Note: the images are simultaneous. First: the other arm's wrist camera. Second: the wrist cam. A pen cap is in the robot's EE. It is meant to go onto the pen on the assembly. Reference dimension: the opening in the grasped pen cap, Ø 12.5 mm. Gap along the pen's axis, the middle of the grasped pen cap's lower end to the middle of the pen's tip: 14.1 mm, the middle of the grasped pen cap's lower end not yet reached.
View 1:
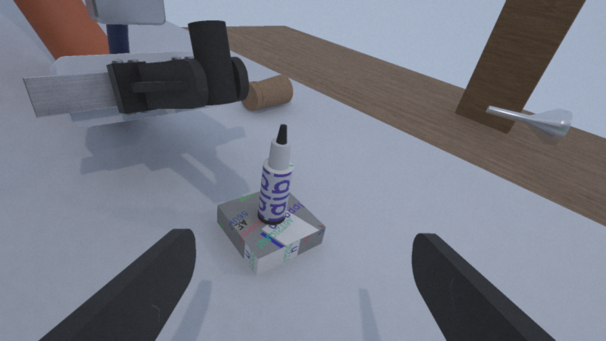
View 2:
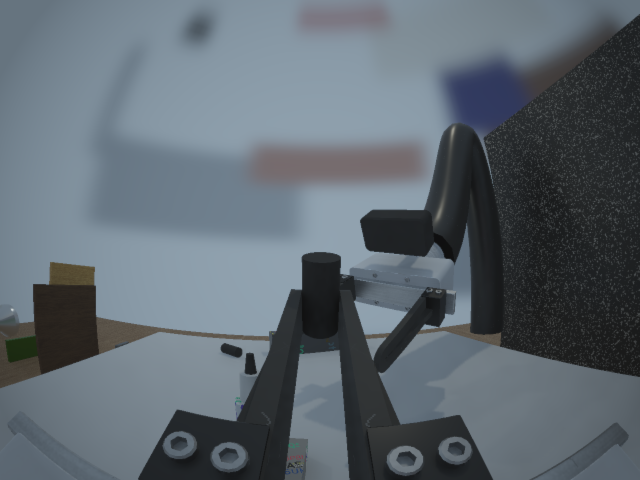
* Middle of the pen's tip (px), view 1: (283,125)
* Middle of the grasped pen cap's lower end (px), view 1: (220,103)
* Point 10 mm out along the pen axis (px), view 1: (286,107)
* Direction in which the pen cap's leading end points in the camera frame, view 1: [0.09, 0.94, 0.32]
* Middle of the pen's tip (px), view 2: (249,353)
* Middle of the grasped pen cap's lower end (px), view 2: (320,329)
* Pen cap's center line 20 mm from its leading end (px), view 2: (320,286)
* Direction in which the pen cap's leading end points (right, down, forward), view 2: [-0.02, 0.98, 0.21]
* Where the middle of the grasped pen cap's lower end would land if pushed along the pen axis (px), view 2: (319,361)
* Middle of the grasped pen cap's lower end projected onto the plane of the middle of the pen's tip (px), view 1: (220,131)
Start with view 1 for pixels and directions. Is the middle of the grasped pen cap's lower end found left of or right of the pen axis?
Left
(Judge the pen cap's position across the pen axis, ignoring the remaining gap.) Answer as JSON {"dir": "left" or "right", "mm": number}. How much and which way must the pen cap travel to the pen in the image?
{"dir": "right", "mm": 30.2}
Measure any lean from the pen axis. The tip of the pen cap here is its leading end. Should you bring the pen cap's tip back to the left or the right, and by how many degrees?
The left, 12°
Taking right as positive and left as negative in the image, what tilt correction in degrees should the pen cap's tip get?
-12°
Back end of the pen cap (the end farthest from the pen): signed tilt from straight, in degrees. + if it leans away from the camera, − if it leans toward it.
17°
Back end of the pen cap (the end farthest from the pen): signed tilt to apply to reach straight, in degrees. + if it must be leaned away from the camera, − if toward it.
-17°
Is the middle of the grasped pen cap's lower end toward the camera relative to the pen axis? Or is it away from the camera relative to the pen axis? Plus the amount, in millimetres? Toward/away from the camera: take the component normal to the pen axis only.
13.1 mm toward
